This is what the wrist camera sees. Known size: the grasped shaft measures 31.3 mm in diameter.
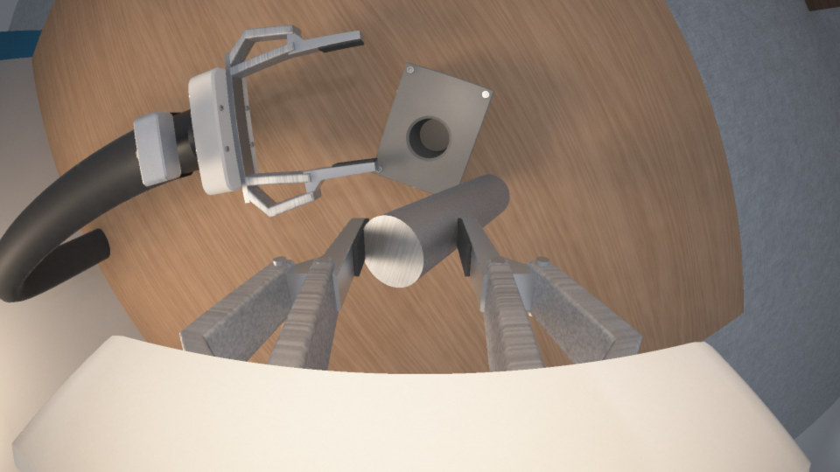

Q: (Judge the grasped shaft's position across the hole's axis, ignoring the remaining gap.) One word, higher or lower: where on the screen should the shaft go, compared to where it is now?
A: higher

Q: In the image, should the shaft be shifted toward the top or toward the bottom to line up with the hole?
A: Toward the top
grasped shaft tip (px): (489, 195)
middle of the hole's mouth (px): (428, 138)
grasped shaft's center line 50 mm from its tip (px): (463, 210)
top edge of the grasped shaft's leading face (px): (490, 174)
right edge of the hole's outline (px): (449, 139)
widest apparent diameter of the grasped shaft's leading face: 42 px
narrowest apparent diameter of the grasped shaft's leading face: 39 px
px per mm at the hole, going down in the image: 1.3
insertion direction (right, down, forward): [0.14, -0.34, 0.93]

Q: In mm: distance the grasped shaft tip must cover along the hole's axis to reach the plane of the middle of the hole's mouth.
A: Hard to tell when looking along the axis: probably 9 to 36 mm. A side view would settle it.
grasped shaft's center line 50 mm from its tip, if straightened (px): (494, 214)
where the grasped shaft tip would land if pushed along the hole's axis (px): (488, 190)
